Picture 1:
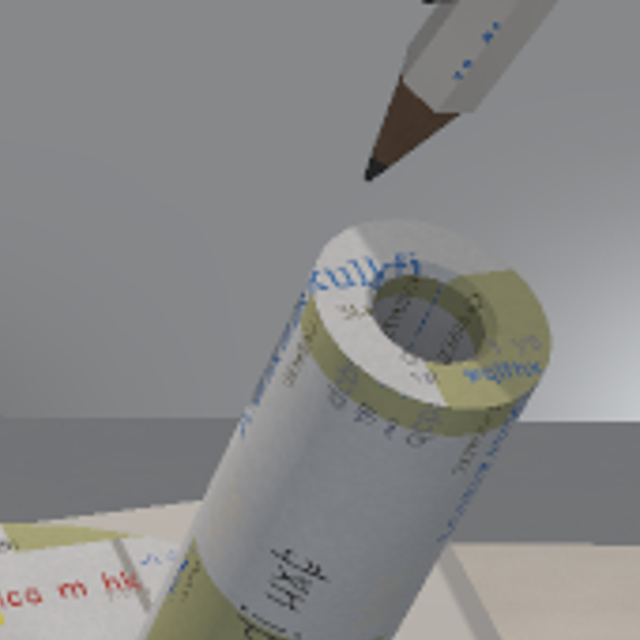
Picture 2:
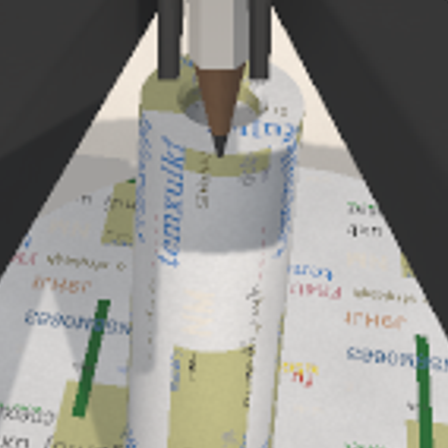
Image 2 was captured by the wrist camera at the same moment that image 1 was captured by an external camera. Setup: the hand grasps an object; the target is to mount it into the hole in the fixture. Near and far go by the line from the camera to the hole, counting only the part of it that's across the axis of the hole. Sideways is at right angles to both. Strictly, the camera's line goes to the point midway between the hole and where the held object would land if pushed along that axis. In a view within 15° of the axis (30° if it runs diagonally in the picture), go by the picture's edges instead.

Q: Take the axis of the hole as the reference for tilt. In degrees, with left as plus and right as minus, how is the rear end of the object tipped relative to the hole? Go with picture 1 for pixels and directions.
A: -8°

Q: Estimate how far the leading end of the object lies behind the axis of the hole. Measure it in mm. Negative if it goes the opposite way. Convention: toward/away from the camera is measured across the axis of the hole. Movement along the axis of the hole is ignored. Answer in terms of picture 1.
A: 9.8

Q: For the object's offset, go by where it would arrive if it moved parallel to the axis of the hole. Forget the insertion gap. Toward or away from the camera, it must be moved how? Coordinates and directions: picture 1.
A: Toward the camera

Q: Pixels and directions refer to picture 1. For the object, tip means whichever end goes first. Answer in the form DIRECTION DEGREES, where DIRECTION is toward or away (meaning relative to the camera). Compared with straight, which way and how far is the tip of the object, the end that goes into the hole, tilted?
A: away 3

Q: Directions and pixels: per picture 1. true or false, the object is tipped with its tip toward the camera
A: false
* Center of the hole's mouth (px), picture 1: [432, 312]
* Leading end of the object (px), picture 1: [367, 178]
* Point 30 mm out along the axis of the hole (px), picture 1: [562, 64]
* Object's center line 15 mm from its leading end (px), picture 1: [445, 72]
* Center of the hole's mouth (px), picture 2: [222, 99]
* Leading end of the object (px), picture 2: [220, 155]
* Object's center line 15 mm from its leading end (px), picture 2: [219, 48]
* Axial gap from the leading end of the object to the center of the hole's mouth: 2.3 mm
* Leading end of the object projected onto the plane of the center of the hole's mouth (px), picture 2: [219, 169]
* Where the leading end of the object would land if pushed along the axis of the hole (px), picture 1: [358, 196]
